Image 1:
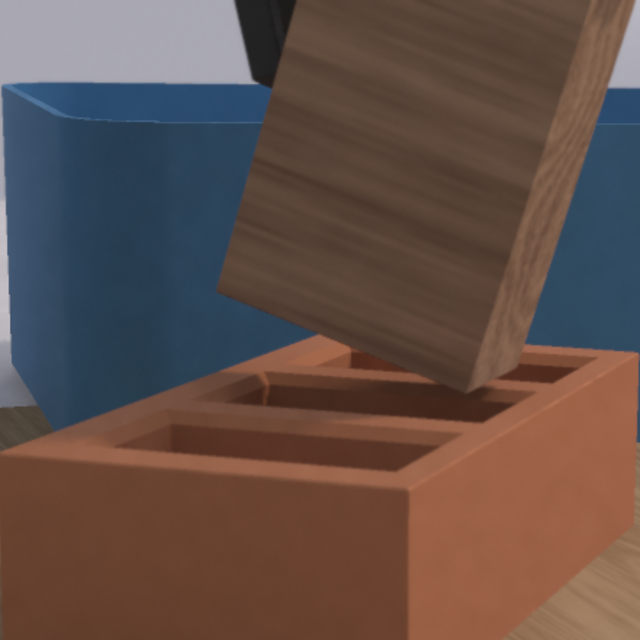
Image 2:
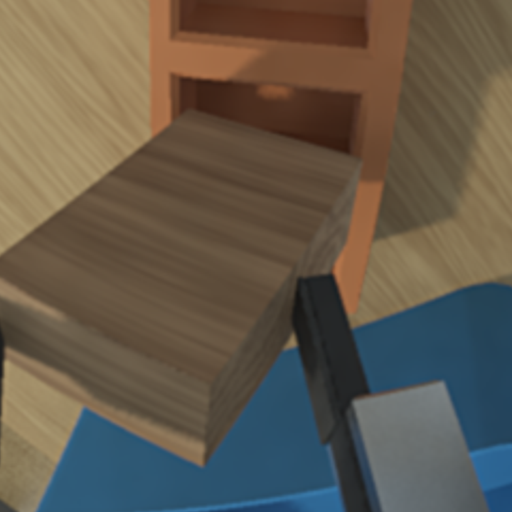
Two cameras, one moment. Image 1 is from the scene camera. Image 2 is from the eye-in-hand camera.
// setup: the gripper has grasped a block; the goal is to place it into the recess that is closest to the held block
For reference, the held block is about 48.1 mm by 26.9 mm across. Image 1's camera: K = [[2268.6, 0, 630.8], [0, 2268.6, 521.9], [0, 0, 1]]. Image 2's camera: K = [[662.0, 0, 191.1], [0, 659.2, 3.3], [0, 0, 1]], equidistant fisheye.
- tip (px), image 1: [369, 331]
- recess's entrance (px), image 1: [367, 395]
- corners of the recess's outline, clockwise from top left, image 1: [204, 399], [269, 373], [524, 392], [474, 420]
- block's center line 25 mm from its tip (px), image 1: [409, 198]
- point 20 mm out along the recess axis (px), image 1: [367, 281]
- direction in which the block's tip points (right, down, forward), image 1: [-0.31, 0.90, 0.31]
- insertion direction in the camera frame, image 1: [-0.03, 0.97, 0.23]
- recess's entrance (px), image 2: [265, 133]
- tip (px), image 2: [267, 176]
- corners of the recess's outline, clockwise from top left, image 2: [177, 78], [362, 97], [349, 184], [177, 164]
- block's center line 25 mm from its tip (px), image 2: [223, 228]
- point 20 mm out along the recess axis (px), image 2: [255, 174]
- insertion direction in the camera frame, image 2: [0.22, -0.33, 0.92]
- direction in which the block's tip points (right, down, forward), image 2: [0.50, -0.28, 0.82]
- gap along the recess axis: 10.2 mm
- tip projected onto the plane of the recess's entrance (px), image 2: [272, 155]
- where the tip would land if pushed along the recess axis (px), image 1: [369, 388]
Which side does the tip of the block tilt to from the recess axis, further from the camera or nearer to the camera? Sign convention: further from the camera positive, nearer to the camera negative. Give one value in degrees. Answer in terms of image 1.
7
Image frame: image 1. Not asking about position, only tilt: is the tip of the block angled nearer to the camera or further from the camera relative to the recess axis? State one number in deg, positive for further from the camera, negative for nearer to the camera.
7
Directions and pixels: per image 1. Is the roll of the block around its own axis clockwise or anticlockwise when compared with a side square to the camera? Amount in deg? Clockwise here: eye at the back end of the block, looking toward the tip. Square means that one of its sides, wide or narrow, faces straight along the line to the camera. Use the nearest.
clockwise, 18°
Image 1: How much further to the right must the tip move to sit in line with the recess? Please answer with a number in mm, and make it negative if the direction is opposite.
-0.3
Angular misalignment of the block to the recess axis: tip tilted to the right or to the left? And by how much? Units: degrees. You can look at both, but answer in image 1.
left, 16°
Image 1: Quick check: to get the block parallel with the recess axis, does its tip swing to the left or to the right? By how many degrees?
right, 16°
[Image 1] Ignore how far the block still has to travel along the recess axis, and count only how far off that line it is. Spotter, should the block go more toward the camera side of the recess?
Yes
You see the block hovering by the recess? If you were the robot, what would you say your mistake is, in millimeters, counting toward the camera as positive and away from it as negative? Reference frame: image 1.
-7.3 mm
